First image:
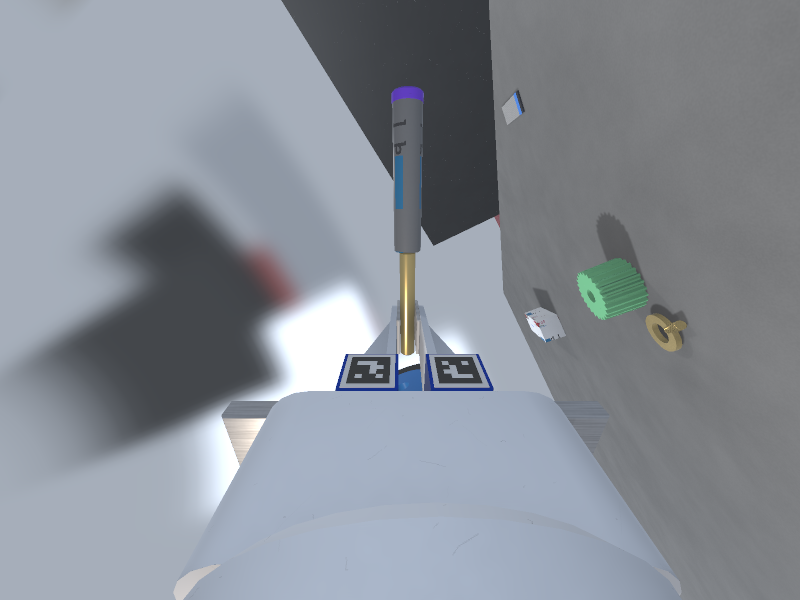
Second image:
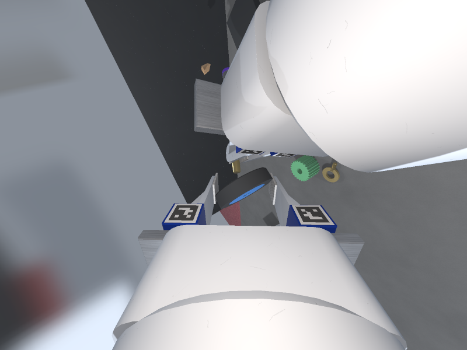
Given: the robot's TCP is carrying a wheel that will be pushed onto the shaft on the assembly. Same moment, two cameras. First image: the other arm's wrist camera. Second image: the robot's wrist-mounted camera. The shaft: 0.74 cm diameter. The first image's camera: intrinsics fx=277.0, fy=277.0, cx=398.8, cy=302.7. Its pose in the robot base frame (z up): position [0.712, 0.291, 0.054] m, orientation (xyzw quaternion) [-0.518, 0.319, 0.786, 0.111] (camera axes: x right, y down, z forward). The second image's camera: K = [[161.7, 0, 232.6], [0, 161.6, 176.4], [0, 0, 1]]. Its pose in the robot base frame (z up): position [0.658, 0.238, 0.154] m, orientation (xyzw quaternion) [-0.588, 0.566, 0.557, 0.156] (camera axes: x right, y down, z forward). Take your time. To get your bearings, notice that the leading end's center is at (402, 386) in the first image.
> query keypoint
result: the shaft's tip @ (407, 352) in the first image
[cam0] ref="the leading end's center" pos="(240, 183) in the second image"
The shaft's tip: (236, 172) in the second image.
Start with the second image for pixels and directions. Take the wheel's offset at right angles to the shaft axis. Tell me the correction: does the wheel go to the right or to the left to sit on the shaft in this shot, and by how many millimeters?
To the left, 2.4 millimeters
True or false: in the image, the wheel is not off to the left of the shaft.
True
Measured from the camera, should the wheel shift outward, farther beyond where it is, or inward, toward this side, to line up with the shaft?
Outward
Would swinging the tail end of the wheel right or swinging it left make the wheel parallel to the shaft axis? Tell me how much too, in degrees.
24° left
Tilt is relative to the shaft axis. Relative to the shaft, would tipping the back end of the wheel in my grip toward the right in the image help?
No
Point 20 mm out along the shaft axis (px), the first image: (407, 384)
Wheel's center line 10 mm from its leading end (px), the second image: (246, 193)
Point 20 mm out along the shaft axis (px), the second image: (238, 193)
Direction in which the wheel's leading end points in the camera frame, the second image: [-0.48, -0.85, 0.22]
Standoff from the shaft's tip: 12.5 mm
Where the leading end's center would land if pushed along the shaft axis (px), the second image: (239, 169)
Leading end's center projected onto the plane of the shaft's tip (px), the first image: (402, 365)
